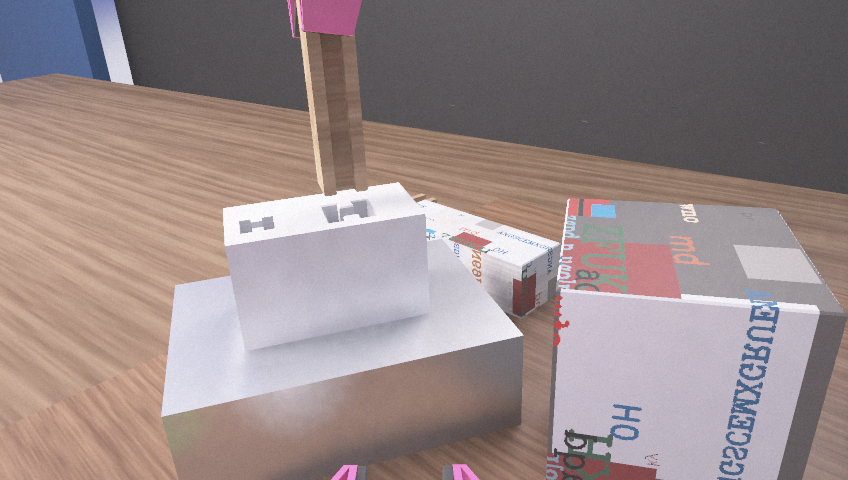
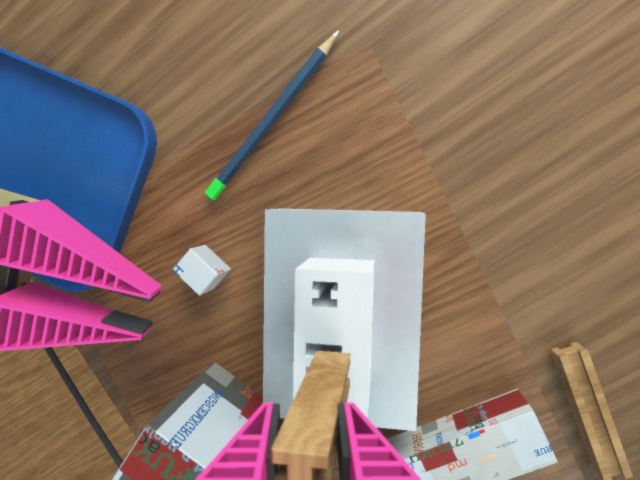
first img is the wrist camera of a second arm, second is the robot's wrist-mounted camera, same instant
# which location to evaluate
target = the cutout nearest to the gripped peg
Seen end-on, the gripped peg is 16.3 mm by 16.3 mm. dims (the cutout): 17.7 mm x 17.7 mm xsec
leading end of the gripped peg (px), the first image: (342, 187)
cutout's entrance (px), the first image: (348, 210)
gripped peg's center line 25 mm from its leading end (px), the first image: (335, 122)
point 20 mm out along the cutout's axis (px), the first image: (343, 159)
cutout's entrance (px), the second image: (323, 362)
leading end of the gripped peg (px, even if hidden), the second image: (333, 368)
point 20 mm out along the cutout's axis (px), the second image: (317, 379)
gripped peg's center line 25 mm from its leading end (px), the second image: (326, 391)
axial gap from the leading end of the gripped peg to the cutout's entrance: 7.5 mm
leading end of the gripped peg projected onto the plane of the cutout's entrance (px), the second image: (334, 362)
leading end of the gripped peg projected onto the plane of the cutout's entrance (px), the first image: (344, 205)
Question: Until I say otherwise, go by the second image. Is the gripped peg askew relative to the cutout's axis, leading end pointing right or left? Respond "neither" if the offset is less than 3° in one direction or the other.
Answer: neither
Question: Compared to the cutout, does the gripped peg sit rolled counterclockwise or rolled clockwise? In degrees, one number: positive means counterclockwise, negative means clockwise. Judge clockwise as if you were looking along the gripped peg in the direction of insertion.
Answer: 0.0
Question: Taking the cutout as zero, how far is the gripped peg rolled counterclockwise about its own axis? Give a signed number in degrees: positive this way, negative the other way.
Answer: 0.0
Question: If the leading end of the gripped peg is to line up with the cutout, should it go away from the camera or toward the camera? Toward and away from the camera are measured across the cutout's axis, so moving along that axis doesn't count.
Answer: away
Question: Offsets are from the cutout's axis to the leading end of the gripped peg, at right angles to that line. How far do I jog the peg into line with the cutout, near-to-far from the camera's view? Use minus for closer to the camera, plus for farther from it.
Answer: +2.1 mm
